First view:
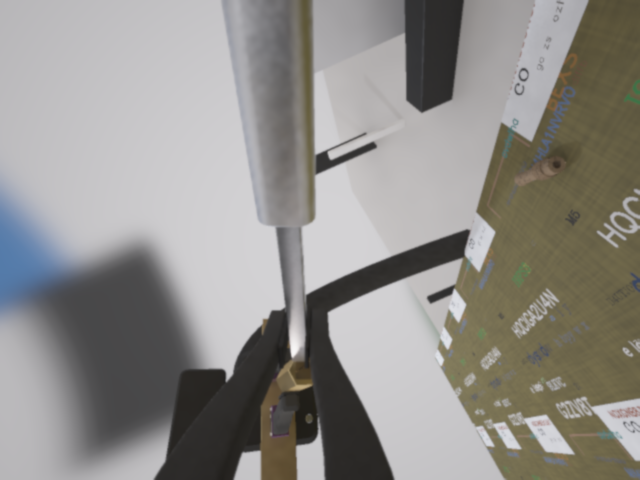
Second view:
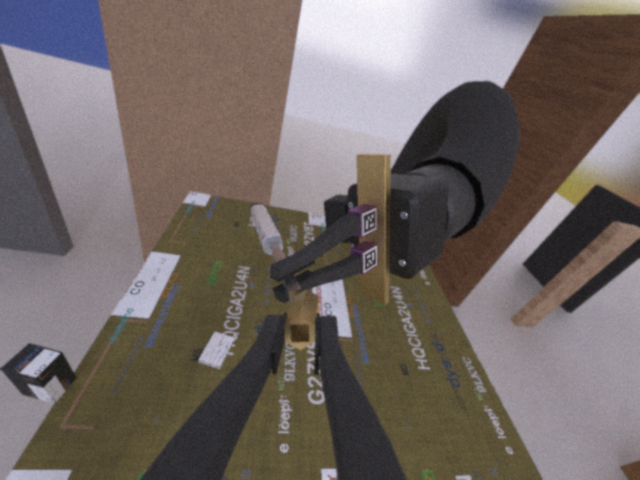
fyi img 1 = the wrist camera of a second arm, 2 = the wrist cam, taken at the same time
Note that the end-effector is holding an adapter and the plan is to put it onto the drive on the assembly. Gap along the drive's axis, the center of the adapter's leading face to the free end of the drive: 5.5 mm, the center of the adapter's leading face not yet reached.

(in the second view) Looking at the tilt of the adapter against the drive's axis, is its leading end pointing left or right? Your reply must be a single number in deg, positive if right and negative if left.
13
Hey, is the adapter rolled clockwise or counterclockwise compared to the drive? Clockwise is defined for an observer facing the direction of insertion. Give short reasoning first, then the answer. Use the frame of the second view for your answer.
Across its leading end, its midline runs from [295, 302] to [318, 302]
Matched to the drive, that would run from [295, 303] to [318, 300]
So it's rolled about 5° clockwise
Answer: Clockwise
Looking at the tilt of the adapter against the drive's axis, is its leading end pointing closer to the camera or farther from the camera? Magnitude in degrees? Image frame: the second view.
21 deg farther
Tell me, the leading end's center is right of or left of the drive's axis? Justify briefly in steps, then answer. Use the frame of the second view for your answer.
Leading end at [306, 302], drive at [295, 295]
Gap along the axis ≈ 5.5 mm
Pushed straight on, it lands at [303, 296]
Its miss has a component of 7.1 px right
Scale that way ≈ 2.08 px/mm
Offset = 7.1 / 2.08 = 3.4 mm
Answer: Right
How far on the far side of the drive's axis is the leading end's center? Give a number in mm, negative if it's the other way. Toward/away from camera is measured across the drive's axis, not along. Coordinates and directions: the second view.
2.4
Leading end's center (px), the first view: [303, 370]
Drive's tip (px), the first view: [300, 353]
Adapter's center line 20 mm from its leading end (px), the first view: [293, 376]
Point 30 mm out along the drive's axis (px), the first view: [303, 387]
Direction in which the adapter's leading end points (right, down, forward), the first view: [0.28, -0.52, -0.81]
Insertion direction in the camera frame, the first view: [0.00, -0.78, -0.62]
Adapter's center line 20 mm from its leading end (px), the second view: [302, 319]
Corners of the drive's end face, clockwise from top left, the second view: [288, 291], [301, 288], [302, 299], [290, 302]
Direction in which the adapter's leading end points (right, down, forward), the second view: [0.03, -0.13, 0.99]
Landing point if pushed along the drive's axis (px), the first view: [303, 363]
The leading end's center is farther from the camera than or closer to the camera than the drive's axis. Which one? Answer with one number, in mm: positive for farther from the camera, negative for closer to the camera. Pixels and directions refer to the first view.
-4.1
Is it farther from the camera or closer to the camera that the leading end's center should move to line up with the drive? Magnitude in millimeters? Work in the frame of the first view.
4.1 mm farther
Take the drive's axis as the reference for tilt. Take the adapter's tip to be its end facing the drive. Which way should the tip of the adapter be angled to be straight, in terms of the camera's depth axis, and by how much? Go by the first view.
Away from the camera, 21°
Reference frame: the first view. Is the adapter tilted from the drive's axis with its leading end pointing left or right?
Right
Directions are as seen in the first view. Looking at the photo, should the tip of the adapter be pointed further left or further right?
It should be pointed further left.
